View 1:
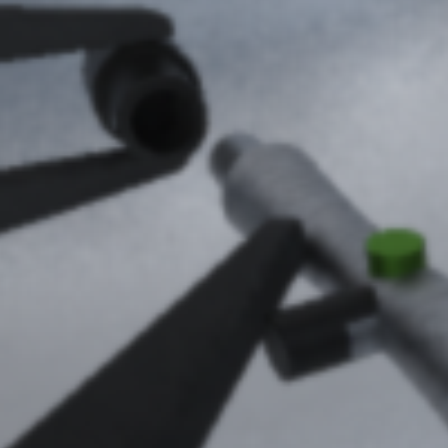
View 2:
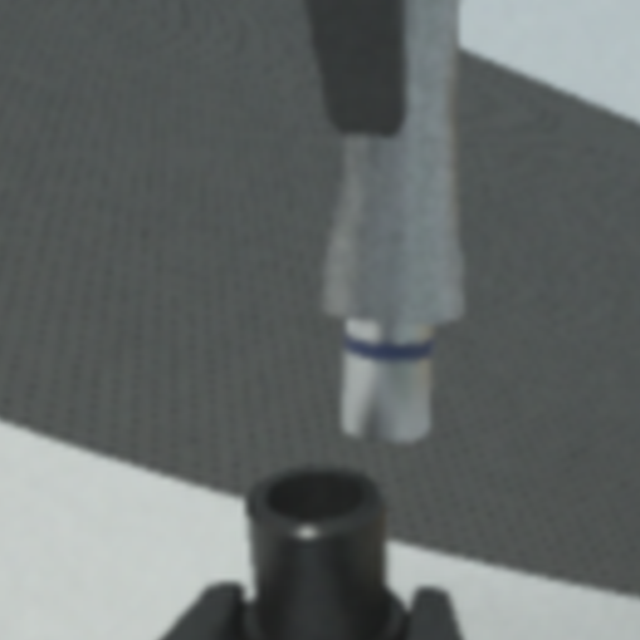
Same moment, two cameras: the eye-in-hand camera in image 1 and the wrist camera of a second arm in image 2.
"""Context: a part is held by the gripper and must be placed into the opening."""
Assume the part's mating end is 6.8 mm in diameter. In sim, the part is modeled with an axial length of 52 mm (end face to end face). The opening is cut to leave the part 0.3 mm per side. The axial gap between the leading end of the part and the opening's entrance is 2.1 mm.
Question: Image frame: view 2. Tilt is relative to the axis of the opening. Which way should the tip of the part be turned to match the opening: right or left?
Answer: Right
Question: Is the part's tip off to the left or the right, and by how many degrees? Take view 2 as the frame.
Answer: The left, 5.1°
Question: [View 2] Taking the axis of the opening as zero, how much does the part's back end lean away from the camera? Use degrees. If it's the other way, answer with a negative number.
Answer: 7.8
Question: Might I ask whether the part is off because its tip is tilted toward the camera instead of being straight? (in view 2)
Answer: Yes
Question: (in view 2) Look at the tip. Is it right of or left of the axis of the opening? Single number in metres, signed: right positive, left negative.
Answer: 0.0056
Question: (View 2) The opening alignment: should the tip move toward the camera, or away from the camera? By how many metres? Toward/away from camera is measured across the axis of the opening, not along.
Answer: Toward, 0.0065 m
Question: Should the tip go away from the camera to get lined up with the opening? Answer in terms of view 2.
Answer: No
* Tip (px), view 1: [235, 160]
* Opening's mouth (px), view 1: [163, 122]
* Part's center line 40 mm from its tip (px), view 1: [426, 322]
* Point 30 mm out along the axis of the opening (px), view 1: [224, 219]
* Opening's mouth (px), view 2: [314, 495]
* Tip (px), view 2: [385, 428]
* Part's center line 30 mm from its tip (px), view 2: [405, 40]
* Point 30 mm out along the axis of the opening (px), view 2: [292, 95]
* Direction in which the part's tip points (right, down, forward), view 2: [-0.06, 1.00, 0.01]
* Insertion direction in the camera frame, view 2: [0.02, 0.99, 0.15]
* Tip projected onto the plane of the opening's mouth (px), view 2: [386, 452]
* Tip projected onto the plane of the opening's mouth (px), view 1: [231, 154]
